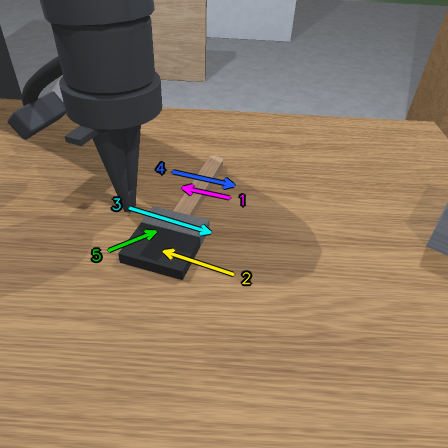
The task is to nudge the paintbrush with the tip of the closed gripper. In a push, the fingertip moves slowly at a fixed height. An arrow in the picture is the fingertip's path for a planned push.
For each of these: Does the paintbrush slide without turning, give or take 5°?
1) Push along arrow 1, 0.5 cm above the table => No.
